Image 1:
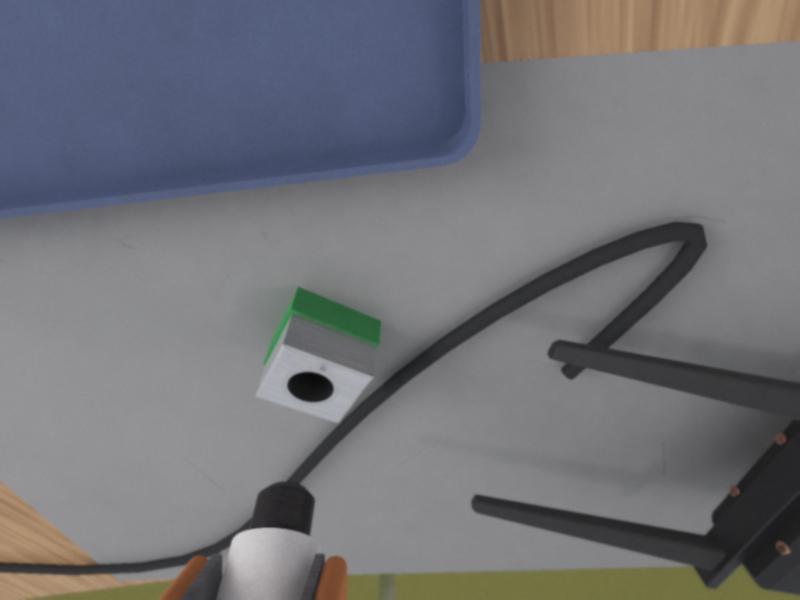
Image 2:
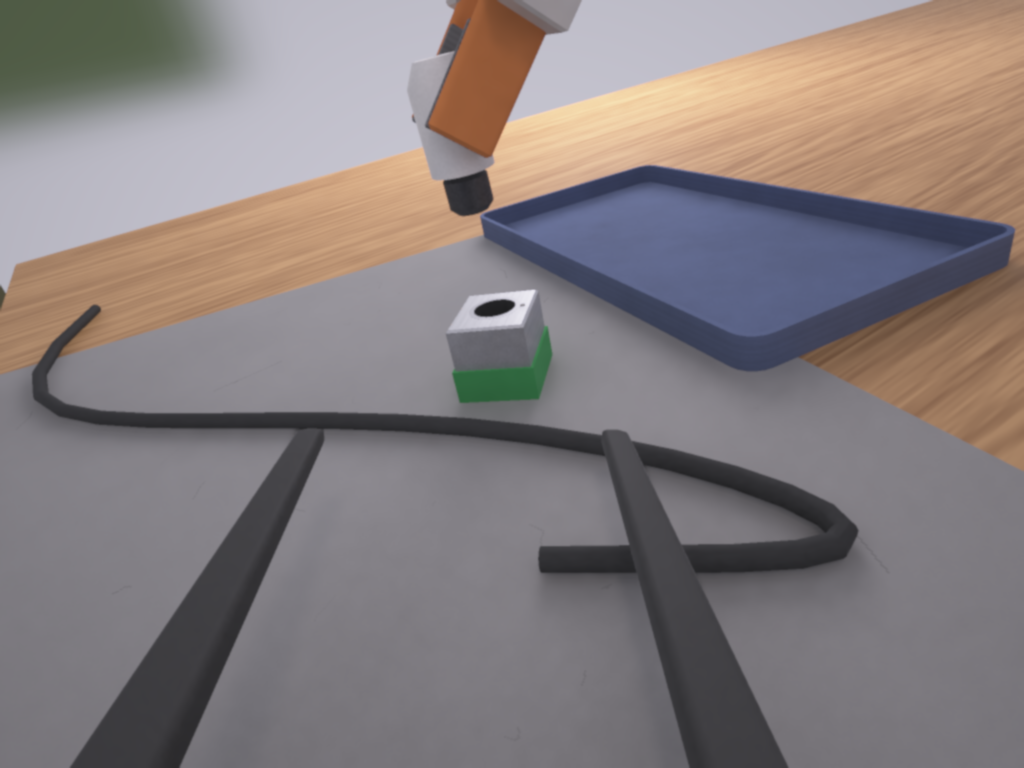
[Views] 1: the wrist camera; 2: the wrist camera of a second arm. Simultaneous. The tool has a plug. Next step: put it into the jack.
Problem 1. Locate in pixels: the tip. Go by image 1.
[288, 491]
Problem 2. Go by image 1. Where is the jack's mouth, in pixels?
[310, 387]
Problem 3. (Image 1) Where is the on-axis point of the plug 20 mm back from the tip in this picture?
[271, 573]
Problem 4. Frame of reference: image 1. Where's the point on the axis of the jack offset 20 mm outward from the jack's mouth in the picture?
[299, 438]
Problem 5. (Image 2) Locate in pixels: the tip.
[473, 210]
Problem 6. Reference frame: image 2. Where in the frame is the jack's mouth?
[494, 308]
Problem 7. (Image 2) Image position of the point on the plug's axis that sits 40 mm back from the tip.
[441, 86]
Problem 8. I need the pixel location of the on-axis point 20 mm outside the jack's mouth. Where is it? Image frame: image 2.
[483, 256]
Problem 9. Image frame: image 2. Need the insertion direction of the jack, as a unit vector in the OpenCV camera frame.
[0.18, 0.85, 0.49]
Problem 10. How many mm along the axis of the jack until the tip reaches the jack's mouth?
36.7 mm
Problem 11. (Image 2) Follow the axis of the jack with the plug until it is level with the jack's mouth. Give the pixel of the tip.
[494, 308]
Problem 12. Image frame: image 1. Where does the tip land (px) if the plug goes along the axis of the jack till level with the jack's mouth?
[310, 387]
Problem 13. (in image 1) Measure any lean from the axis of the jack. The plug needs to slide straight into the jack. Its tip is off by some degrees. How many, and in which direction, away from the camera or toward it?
2.5 degrees, toward the camera.
